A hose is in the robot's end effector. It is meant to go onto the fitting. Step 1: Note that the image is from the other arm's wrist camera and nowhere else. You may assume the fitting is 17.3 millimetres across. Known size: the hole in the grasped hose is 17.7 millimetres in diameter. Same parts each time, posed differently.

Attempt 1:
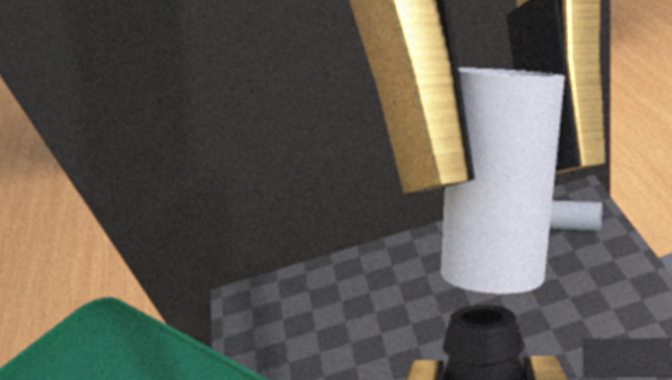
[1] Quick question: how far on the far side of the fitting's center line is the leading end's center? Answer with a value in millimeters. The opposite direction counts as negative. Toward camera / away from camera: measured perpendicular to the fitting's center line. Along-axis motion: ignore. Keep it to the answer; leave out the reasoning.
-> 0.0
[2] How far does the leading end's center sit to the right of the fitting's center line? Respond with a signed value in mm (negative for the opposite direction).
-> +2.2
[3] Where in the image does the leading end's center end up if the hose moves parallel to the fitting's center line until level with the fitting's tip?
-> (493, 316)
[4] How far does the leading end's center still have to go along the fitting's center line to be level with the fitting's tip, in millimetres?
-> 8.8 mm

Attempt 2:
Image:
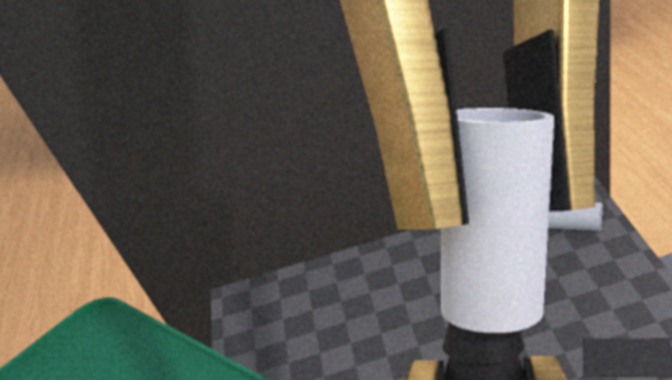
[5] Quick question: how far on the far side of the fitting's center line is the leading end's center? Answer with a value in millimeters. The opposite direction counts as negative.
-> -0.5
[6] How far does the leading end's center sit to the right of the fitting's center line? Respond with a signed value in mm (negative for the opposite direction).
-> +1.9
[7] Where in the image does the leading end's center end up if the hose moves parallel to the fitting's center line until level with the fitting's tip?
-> (492, 317)
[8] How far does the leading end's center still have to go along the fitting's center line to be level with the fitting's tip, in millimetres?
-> 1.2 mm

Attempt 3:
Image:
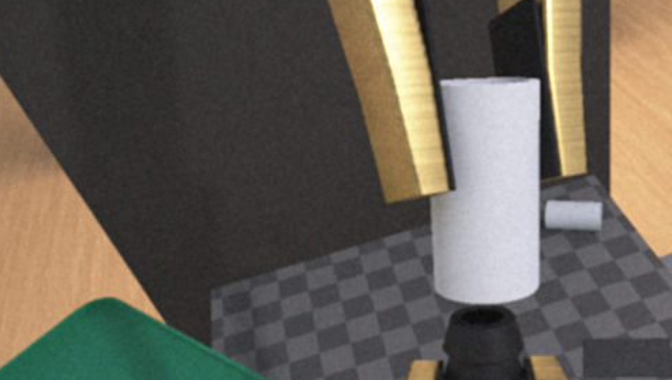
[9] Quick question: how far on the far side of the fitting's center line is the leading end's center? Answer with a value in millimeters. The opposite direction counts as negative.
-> -1.5
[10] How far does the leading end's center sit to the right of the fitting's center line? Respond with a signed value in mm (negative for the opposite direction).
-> +1.0
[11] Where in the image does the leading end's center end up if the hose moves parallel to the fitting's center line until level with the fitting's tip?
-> (487, 319)
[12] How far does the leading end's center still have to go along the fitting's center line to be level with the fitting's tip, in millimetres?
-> 7.2 mm

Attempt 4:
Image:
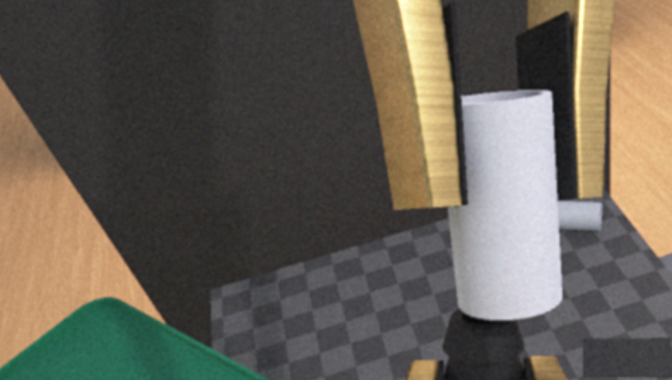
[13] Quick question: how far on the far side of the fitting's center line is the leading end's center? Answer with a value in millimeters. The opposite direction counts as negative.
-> -2.8
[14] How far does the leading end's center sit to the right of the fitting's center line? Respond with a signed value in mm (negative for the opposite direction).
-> +5.6
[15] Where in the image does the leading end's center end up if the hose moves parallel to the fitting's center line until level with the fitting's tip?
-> (510, 321)
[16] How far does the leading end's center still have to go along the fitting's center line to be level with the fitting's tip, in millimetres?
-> 4.6 mm

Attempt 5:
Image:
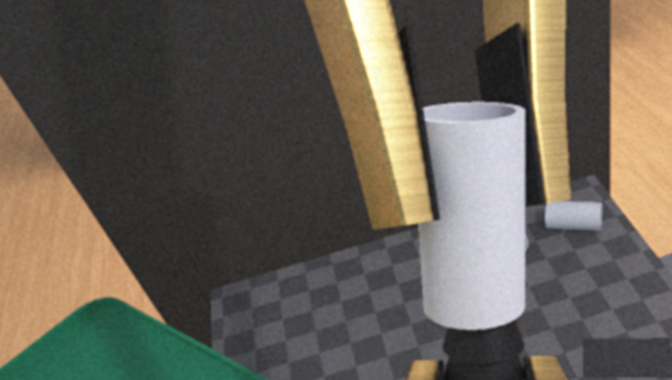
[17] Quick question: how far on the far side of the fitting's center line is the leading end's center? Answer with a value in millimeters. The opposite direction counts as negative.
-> +0.2
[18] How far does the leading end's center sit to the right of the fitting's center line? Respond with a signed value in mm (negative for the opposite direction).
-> -1.7
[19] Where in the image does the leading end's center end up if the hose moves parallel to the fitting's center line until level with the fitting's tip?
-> (474, 316)
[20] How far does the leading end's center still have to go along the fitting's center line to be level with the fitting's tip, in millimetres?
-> 2.1 mm

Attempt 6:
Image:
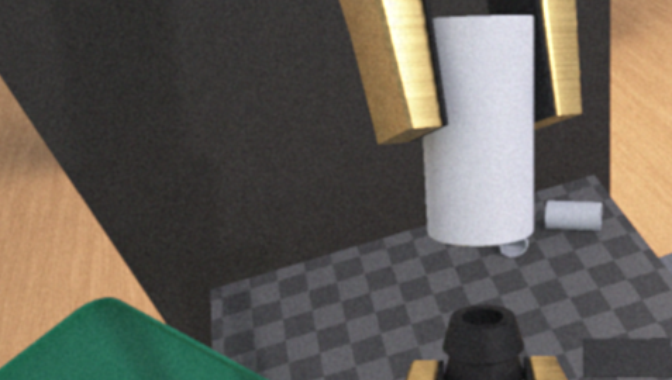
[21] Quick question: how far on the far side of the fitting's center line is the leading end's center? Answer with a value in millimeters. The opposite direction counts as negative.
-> 0.0
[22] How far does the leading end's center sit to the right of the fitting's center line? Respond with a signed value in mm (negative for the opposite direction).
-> 0.0
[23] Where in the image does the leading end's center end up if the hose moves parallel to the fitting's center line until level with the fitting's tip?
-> (482, 316)
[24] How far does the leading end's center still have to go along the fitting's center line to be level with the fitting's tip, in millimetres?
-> 18.1 mm

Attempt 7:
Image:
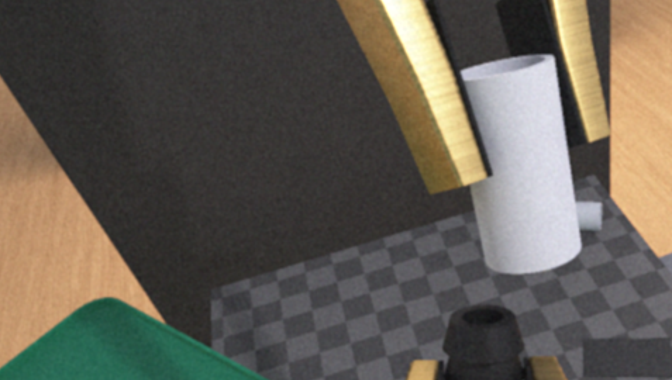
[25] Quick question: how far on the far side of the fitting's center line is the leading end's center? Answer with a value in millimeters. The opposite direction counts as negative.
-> +11.2
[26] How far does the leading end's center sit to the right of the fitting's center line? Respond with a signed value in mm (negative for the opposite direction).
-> +10.8
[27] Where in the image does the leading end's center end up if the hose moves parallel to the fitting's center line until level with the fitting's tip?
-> (533, 296)
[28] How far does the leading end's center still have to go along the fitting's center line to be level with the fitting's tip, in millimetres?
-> 10.0 mm

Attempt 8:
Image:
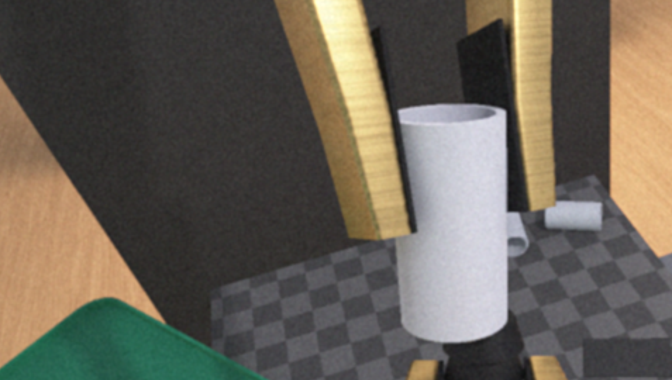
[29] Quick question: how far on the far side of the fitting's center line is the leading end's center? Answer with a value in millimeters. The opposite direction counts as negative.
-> -6.5
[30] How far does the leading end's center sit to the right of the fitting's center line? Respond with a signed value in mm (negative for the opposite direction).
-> -5.6
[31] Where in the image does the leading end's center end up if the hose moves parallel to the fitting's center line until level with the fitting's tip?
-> (455, 329)
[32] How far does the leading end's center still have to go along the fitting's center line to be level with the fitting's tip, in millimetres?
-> 2.5 mm
